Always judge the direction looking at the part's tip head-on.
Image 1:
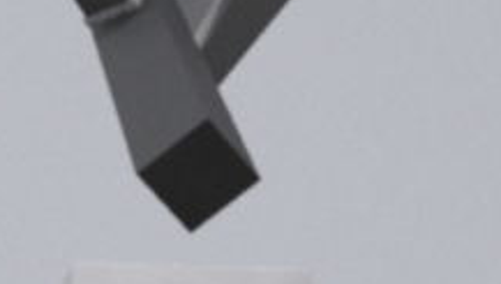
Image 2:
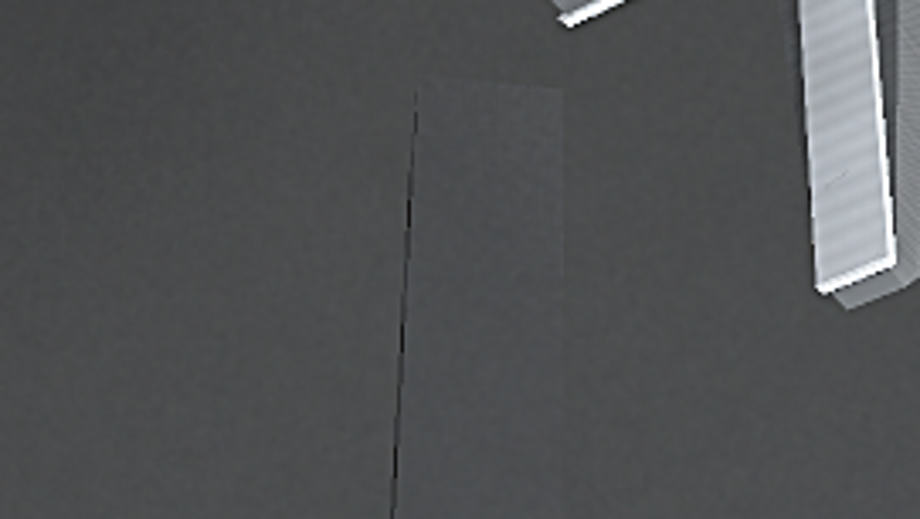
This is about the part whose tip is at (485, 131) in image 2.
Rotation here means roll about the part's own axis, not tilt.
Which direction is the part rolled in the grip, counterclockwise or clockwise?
Counterclockwise
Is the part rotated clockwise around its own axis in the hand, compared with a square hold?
No
